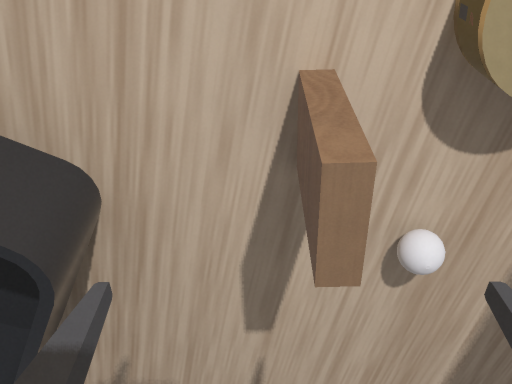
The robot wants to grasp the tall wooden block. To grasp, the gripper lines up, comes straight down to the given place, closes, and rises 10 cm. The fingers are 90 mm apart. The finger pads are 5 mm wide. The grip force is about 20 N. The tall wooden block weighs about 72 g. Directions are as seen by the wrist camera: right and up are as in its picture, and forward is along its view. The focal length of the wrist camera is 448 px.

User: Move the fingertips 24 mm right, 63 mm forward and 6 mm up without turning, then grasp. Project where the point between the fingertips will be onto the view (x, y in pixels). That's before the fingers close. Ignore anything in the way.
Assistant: (345, 236)

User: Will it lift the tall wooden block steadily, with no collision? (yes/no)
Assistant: no

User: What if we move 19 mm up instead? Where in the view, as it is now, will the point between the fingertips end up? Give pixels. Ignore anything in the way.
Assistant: (298, 207)

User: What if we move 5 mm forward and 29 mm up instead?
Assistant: (296, 168)
